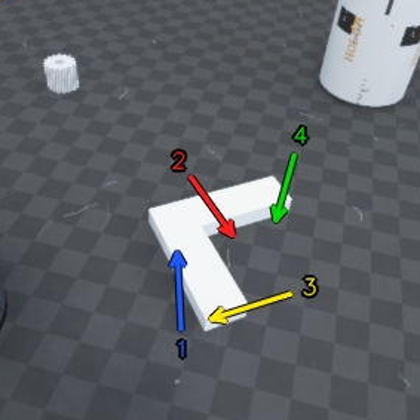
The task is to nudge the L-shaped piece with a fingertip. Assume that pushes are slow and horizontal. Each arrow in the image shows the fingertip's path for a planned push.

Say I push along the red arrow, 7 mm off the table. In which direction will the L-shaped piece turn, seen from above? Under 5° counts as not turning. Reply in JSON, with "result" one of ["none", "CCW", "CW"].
{"result": "CW"}
